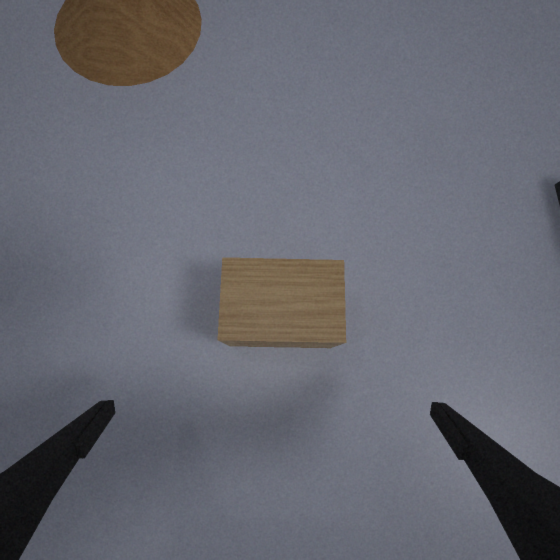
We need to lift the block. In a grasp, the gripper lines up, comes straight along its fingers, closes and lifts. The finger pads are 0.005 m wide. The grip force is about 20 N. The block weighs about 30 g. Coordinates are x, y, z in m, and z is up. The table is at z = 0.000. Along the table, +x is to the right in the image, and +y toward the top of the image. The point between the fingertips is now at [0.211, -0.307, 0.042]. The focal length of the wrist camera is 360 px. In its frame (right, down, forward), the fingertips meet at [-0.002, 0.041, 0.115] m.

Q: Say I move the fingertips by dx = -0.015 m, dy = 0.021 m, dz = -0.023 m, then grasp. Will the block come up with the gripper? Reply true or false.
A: false
